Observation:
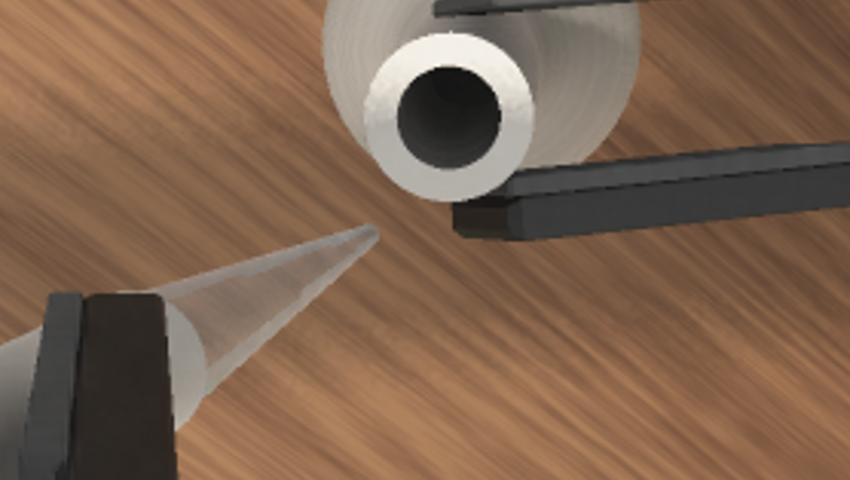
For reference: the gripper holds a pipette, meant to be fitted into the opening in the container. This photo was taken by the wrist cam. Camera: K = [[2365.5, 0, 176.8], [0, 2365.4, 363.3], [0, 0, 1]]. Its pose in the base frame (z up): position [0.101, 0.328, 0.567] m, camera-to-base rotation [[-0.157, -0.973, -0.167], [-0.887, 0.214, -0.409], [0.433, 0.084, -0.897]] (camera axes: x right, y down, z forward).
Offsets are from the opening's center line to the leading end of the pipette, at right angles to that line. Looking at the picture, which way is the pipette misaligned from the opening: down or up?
Down

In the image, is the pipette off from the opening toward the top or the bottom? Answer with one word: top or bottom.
bottom

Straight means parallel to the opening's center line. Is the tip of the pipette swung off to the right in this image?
Yes.

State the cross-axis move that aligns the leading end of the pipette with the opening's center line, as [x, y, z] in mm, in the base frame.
[6.8, -5.5, 4.1]

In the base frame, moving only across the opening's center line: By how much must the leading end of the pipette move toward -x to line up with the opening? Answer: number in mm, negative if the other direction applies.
-7
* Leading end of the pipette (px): (369, 234)
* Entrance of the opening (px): (448, 117)
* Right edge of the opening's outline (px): (500, 118)
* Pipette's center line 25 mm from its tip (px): (277, 286)
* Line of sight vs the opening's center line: 7 deg
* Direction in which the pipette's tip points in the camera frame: [0.36, -0.21, 0.91]

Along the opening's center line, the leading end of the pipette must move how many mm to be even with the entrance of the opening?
Can't tell exactly from nearly end-on: probably 13 to 37 mm. A side view would settle it.
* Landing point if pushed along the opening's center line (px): (387, 198)
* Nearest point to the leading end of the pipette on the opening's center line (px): (437, 146)
